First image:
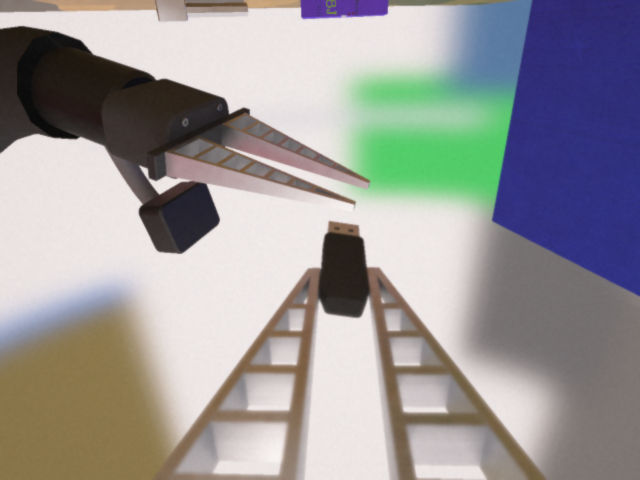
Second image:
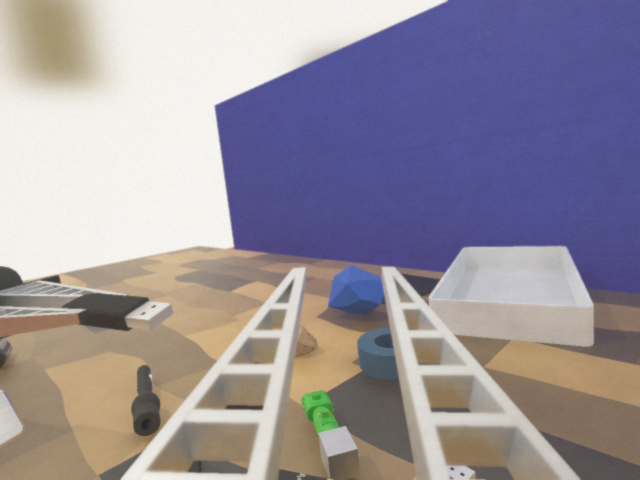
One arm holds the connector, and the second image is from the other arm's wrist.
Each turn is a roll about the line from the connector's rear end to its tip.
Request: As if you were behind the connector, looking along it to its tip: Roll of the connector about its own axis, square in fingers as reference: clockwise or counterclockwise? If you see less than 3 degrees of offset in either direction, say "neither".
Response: clockwise

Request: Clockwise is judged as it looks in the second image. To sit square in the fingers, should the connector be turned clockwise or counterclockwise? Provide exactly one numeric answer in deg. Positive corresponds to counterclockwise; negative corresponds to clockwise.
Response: -11

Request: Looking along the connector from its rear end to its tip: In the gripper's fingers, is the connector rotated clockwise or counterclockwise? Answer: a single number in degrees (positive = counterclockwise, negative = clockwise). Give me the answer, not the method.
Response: -11
